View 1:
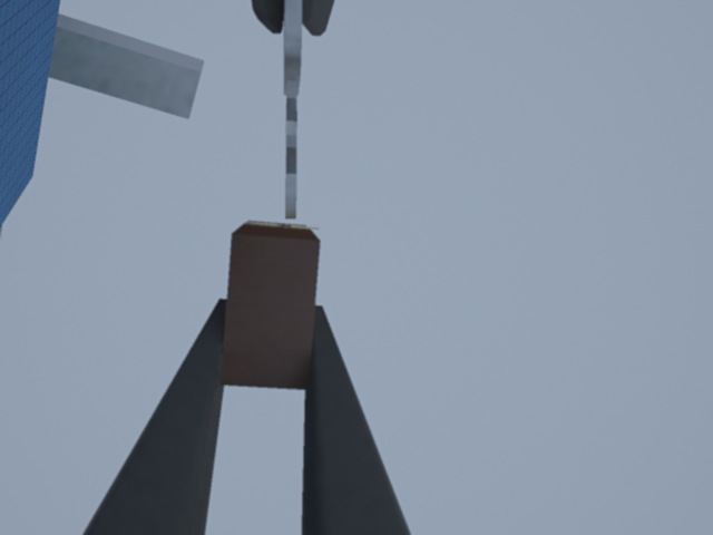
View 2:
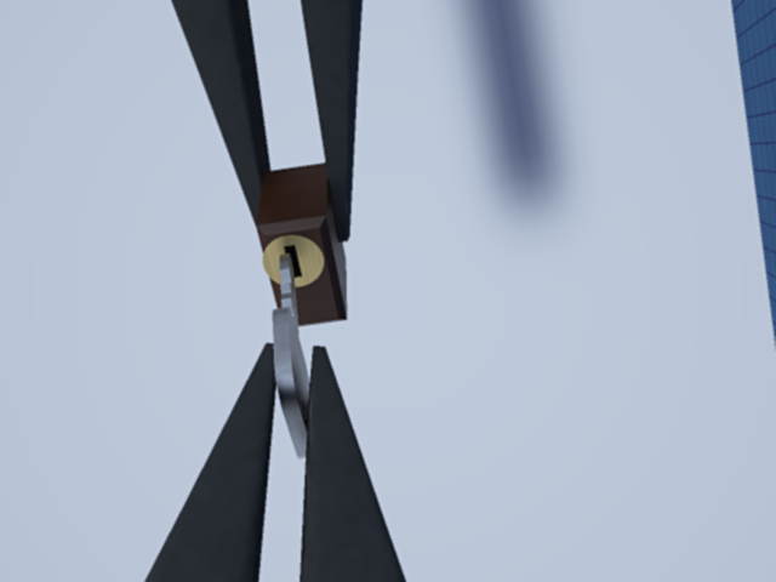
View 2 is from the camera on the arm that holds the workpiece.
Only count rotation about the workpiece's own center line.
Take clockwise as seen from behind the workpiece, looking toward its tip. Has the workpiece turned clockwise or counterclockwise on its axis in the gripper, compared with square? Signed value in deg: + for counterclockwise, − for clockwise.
14
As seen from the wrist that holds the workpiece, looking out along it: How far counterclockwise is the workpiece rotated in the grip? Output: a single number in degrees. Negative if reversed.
14
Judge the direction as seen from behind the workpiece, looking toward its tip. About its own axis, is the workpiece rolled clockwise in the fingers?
No
